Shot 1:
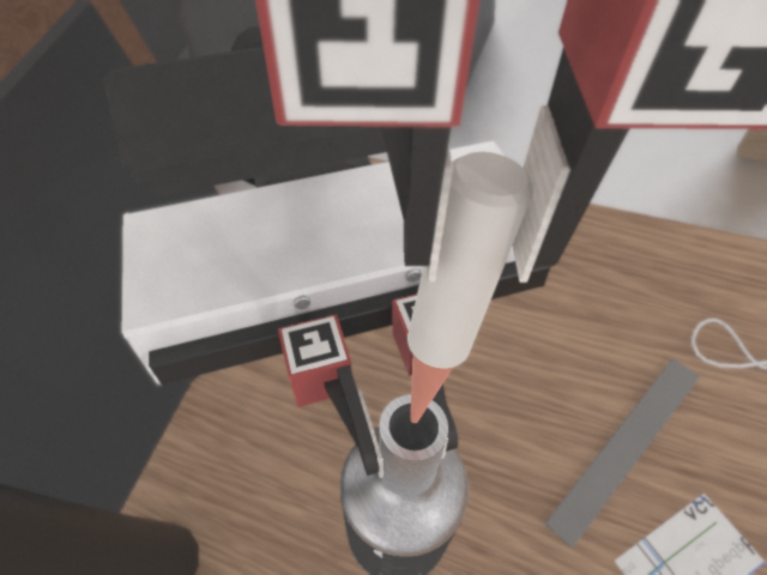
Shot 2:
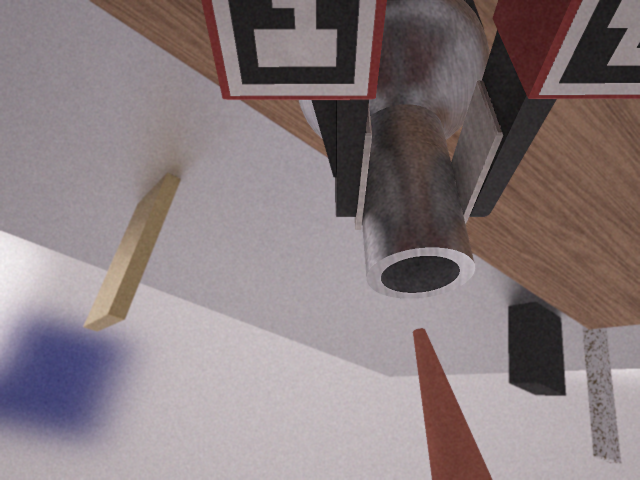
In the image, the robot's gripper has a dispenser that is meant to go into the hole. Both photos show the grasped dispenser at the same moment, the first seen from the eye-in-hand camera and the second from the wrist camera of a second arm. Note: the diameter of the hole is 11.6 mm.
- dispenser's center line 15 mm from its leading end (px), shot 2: [451, 443]
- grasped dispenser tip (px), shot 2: [418, 331]
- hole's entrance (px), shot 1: [413, 426]
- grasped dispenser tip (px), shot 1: [414, 419]
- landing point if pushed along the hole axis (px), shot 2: [411, 280]
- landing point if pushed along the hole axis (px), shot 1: [412, 433]
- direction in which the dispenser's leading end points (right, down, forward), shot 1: [-0.11, 0.67, 0.74]

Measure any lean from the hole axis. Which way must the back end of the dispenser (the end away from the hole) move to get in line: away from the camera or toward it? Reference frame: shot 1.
Toward it

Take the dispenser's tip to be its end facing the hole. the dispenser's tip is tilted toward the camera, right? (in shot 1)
yes

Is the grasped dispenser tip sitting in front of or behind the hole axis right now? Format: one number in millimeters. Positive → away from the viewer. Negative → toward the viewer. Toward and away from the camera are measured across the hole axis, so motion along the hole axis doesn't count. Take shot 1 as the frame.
-2
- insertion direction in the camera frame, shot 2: [-0.01, -0.84, 0.54]

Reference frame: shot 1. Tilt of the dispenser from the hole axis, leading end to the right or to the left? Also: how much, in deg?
left, 4 degrees

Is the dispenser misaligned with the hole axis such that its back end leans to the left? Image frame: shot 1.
no
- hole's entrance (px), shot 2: [419, 275]

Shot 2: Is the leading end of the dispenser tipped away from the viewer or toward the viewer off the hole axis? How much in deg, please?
away, 2 degrees

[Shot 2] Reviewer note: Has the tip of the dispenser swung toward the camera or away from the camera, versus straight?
The tip has swung 2° away from the camera.
